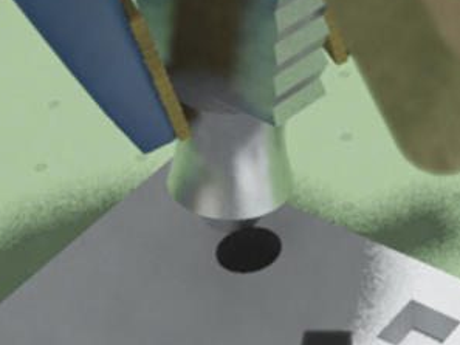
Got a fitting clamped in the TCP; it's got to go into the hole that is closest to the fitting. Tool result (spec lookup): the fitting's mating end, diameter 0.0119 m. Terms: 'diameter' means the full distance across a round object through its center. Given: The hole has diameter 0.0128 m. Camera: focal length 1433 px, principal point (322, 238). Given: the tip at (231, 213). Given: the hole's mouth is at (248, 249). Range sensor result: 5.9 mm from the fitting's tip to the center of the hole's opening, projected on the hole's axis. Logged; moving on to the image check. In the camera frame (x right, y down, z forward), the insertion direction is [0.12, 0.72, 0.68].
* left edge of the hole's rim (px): (215, 256)
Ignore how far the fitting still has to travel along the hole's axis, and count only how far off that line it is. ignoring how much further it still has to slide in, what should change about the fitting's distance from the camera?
make it closer
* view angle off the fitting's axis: 52 deg
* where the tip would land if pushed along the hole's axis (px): (236, 236)
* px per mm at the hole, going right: 5.3
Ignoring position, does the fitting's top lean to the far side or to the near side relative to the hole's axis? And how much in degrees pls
3 deg to the far side
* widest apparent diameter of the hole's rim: 67 px
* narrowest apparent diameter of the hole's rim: 46 px
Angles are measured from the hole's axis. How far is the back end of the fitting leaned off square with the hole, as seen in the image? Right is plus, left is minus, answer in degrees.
10°
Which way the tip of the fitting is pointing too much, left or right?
It points too much to the left.
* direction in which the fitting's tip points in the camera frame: [-0.04, 0.78, 0.62]
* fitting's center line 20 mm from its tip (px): (231, 125)
